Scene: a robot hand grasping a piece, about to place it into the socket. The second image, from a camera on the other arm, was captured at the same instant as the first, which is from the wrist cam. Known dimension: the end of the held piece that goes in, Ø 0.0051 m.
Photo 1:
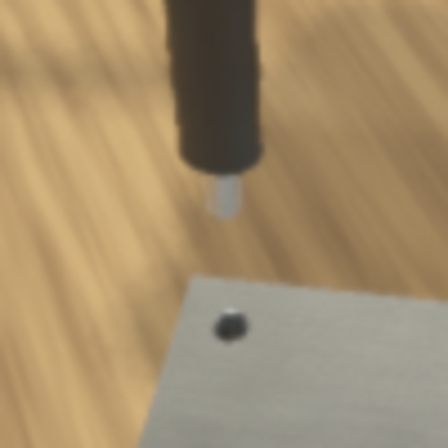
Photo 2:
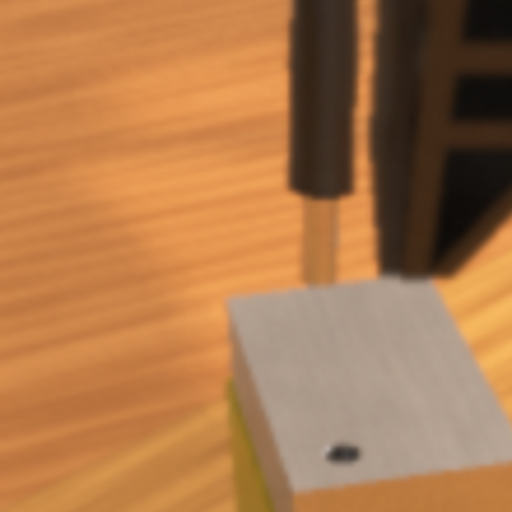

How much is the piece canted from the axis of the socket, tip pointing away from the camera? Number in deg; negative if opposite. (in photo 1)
7
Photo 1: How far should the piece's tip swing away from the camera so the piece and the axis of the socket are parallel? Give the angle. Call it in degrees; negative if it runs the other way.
-7
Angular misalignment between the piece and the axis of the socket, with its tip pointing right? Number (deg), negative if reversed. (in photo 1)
-4
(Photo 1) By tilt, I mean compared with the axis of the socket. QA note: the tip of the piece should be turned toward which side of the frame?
Right
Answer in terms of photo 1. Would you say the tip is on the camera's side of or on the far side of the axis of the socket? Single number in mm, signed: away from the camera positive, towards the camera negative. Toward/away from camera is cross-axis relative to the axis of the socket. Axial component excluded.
1
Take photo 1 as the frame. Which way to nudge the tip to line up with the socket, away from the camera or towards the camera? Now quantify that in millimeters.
towards, 1 mm
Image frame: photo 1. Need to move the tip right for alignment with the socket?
no
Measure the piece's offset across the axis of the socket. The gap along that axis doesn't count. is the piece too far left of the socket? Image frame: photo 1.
no
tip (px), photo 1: [223, 204]
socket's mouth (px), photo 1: [231, 326]
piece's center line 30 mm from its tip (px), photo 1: [214, 62]
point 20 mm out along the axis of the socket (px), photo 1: [214, 243]
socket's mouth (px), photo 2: [343, 453]
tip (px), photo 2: [319, 281]
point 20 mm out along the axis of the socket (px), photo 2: [337, 328]
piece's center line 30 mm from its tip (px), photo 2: [323, 57]
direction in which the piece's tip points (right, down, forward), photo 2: [-0.02, 0.87, 0.49]
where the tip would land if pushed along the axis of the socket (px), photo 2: [327, 449]
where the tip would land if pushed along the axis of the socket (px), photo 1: [245, 317]
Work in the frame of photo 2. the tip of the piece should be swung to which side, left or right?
right
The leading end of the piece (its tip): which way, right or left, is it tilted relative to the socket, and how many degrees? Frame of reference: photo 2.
Left, 4°
